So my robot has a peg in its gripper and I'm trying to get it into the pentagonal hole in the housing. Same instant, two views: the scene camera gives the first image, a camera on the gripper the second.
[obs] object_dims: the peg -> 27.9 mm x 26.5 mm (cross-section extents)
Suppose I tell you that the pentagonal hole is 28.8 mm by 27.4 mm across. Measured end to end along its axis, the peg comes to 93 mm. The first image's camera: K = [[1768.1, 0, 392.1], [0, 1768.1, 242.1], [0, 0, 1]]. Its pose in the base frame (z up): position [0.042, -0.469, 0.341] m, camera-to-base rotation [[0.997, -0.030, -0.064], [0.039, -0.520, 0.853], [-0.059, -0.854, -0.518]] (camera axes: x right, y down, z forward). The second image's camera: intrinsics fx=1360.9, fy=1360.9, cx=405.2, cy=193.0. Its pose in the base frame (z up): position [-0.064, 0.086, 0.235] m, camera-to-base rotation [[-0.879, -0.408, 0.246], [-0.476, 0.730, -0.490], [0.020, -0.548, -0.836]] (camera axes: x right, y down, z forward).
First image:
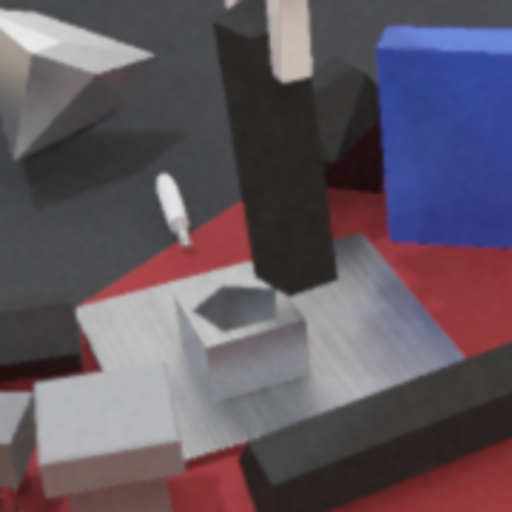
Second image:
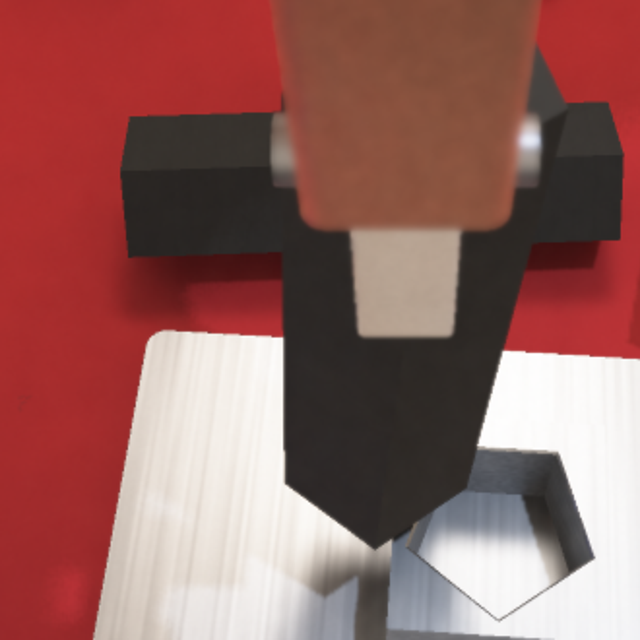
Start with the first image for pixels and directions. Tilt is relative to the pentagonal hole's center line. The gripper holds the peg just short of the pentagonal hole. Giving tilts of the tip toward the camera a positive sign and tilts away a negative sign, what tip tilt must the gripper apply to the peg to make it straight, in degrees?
+3°

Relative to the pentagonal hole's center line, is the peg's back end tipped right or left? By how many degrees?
left, 2 deg

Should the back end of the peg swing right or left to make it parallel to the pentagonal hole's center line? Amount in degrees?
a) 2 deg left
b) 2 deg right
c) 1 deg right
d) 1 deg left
b

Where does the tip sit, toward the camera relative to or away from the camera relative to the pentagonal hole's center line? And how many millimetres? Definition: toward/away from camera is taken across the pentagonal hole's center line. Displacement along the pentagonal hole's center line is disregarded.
away, 1 mm

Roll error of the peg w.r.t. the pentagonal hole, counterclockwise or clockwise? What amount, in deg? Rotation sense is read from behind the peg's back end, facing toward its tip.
counterclockwise, 3 deg

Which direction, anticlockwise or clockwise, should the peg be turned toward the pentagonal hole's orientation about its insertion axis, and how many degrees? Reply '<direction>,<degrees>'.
clockwise,3

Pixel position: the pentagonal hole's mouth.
(238, 306)

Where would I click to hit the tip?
(299, 270)

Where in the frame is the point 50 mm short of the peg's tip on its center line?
(280, 139)

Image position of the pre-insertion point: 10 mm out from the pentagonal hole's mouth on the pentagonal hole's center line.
(235, 280)

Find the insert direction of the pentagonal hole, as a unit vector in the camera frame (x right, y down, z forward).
[0.06, 0.85, 0.52]

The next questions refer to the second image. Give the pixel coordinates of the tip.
(375, 458)

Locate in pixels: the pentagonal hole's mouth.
(500, 522)

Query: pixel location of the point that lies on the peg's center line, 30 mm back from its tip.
(387, 367)

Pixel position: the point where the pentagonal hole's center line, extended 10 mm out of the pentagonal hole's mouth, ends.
(505, 499)

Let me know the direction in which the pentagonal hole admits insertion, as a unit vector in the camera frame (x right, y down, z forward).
[-0.02, 0.55, 0.84]

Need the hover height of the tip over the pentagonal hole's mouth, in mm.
11 mm

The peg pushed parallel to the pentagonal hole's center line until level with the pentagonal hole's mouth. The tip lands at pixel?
(375, 483)

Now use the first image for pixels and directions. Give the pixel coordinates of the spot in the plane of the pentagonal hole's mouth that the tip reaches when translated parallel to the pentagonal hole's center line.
(302, 297)

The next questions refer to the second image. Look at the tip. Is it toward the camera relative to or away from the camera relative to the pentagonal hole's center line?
away

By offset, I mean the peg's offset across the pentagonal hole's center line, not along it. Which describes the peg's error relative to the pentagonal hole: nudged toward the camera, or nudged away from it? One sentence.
It's nudged away from the camera.

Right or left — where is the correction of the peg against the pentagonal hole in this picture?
Right

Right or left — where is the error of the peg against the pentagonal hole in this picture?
Left
